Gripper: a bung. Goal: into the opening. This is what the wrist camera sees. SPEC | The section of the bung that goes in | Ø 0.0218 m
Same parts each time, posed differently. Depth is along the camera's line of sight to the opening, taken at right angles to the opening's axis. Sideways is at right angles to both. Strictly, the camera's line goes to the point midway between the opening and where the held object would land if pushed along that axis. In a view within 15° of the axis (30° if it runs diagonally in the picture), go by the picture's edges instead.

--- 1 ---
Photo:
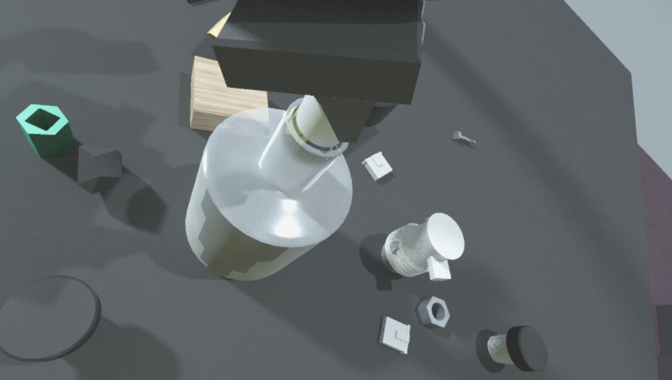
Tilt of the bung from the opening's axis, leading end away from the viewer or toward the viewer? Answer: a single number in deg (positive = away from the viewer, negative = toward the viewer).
0
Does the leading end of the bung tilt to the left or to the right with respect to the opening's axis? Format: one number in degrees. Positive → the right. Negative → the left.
0
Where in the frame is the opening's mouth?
(319, 125)
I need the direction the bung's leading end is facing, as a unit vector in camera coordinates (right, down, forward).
[-0.46, 0.42, 0.78]

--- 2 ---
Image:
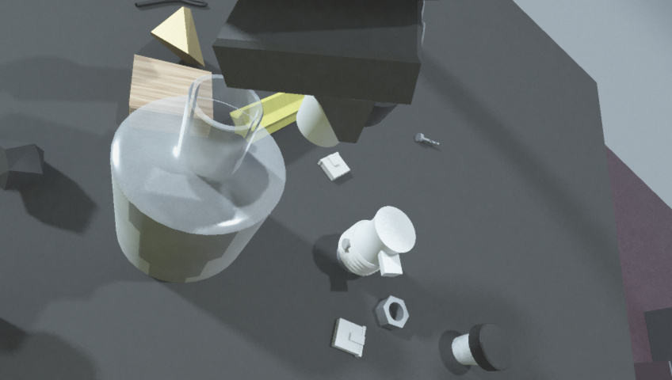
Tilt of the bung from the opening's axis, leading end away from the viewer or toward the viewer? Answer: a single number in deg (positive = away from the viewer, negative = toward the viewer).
4
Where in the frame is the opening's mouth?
(228, 101)
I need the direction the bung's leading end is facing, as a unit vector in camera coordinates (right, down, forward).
[-0.46, 0.42, 0.78]

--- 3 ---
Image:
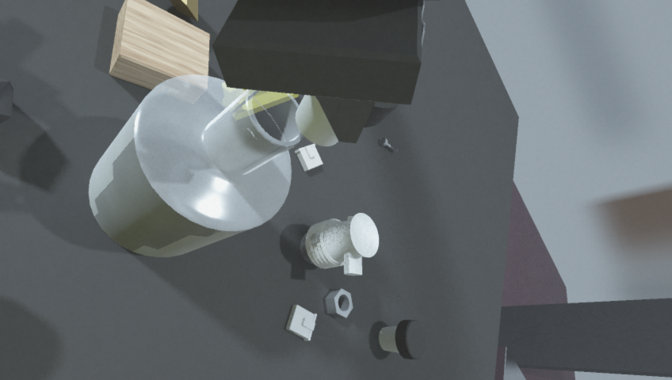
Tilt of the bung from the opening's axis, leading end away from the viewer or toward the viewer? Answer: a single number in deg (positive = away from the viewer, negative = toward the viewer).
8
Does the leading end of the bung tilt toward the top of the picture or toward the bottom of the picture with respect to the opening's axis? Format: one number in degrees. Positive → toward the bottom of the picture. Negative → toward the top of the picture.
14
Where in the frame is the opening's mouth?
(278, 113)
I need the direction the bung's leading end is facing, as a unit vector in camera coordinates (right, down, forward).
[-0.49, 0.40, 0.77]

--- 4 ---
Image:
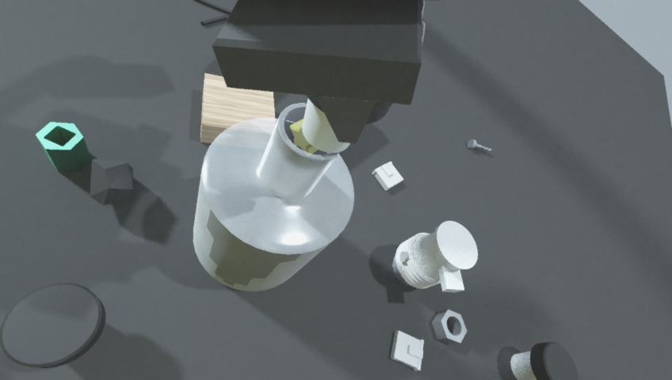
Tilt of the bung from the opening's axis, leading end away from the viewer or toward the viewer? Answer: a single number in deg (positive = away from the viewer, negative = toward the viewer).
-1
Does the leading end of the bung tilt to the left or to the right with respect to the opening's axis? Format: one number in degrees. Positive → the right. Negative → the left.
6
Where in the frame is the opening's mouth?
(312, 130)
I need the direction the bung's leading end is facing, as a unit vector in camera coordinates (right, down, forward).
[-0.31, 0.52, 0.79]

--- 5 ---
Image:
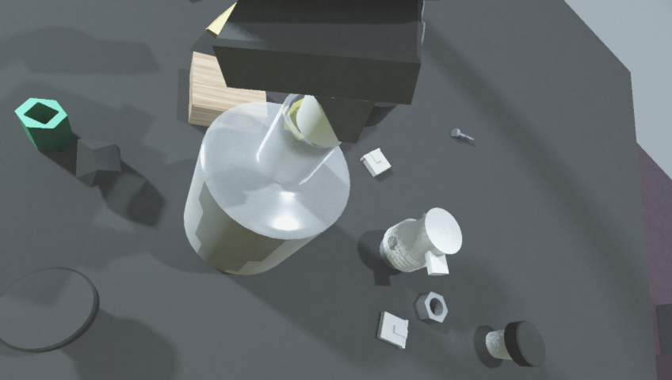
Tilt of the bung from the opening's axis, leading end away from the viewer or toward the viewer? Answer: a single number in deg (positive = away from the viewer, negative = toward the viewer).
0
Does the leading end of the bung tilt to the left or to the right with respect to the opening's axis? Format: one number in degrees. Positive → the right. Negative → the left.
0
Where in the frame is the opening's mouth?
(316, 117)
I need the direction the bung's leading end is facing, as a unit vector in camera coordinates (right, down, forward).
[-0.46, 0.42, 0.78]

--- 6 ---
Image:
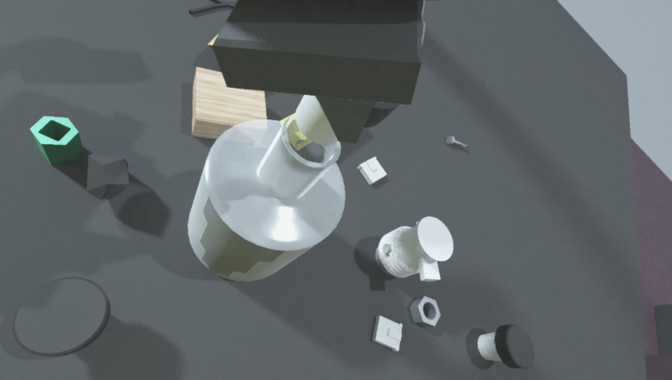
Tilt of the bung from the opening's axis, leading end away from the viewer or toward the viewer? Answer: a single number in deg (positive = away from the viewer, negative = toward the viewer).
1
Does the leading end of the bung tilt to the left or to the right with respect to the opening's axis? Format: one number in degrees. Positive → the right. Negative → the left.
-3
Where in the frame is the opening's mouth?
(312, 139)
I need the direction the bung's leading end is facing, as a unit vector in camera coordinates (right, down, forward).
[-0.49, 0.38, 0.78]

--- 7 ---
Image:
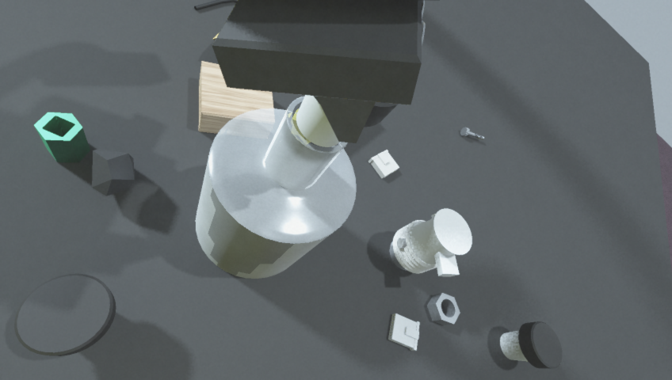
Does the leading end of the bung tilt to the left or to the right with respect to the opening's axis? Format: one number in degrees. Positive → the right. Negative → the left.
-2
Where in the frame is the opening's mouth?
(319, 123)
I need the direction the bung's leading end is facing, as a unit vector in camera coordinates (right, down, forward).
[-0.46, 0.42, 0.78]

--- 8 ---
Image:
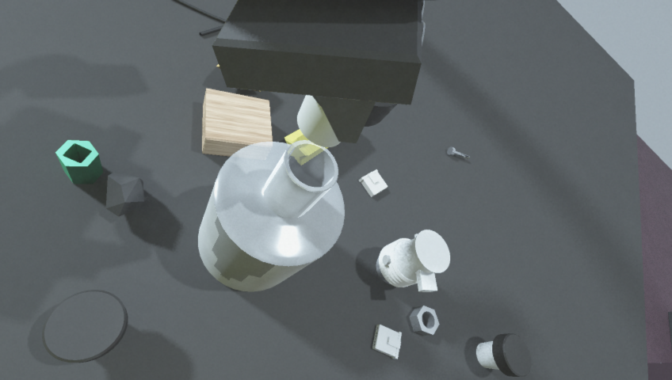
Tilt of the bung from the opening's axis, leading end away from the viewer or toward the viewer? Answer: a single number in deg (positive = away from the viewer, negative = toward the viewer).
0
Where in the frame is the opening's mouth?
(312, 164)
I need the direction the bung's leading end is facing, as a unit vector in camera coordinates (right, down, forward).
[-0.44, 0.42, 0.79]
